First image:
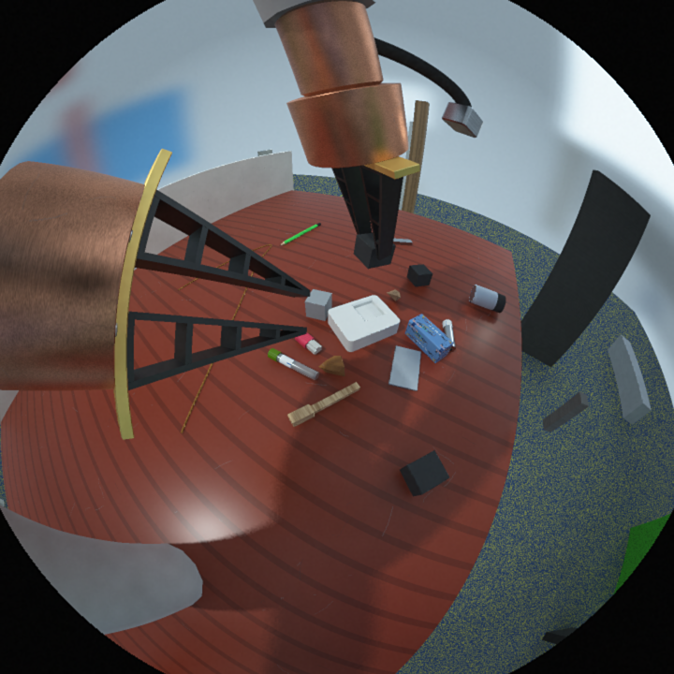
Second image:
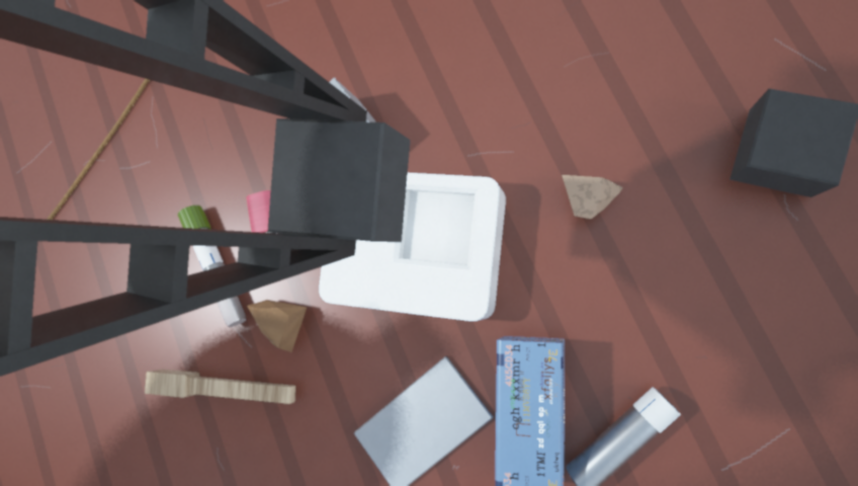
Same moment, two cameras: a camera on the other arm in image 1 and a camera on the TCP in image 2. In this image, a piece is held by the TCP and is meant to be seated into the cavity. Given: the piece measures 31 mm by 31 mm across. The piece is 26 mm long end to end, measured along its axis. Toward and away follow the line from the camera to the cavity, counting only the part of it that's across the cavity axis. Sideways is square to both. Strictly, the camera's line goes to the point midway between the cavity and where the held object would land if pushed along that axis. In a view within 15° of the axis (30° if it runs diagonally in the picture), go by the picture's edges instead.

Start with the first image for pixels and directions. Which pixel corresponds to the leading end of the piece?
(371, 259)
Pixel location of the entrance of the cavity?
(369, 308)
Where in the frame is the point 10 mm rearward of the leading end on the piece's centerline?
(373, 252)
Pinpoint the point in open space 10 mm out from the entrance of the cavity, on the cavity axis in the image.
(369, 303)
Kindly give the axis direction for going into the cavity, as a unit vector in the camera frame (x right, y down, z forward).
[-0.02, 0.66, 0.75]
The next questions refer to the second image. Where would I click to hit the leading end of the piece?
(358, 188)
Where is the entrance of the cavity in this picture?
(435, 225)
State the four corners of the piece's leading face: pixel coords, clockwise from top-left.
(319, 138), (408, 142), (400, 239), (311, 231)
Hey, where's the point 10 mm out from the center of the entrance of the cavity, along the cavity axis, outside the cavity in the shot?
(429, 222)
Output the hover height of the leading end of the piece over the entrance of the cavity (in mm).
77.0
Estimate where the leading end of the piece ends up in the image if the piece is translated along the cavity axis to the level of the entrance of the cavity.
(424, 221)
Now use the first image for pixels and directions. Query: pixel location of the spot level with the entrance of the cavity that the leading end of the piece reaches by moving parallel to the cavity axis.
(365, 309)
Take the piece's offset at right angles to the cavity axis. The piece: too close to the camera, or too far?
Too close
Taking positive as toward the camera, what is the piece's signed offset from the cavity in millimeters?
+1.8 mm
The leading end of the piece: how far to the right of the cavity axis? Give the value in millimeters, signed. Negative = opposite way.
-4.9
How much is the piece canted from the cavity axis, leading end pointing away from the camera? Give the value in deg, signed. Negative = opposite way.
+3
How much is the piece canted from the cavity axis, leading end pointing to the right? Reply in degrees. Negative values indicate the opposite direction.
-5
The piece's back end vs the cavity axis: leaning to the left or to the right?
right
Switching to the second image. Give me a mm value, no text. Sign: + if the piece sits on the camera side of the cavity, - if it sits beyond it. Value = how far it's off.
-5.2
